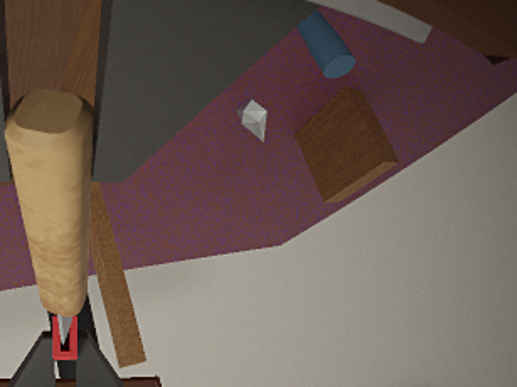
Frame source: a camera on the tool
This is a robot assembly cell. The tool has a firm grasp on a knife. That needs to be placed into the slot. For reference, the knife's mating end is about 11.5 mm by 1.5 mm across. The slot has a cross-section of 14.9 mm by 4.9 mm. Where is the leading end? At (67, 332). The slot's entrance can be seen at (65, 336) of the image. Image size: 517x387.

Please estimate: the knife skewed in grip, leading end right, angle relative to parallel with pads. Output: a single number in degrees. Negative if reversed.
3.7

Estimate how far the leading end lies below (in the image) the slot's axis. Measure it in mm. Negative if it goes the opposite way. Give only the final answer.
2

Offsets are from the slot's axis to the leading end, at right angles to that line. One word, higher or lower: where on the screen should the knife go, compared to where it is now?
higher

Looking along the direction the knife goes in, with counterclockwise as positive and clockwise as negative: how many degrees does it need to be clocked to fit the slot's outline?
19.3°

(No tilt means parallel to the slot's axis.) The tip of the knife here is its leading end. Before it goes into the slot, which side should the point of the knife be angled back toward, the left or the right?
It should be angled back toward the left.

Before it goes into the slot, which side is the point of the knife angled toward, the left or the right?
It's angled toward the right.

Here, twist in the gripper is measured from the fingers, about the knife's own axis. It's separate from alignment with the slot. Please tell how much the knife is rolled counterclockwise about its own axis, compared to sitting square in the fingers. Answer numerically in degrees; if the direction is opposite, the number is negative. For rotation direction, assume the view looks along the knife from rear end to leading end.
-19.0

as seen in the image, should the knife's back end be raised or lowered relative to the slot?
it should be lowered.

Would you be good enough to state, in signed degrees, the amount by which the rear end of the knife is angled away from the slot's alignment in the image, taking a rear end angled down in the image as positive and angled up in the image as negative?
-12.1°

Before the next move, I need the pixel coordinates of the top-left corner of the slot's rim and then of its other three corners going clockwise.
(60, 322), (69, 322), (70, 350), (60, 350)

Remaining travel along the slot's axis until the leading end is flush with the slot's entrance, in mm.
Can't tell exactly when looking along the axis: roughly 25 to 49 mm. A side view would help.

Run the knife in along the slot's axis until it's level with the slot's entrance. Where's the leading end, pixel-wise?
(66, 340)
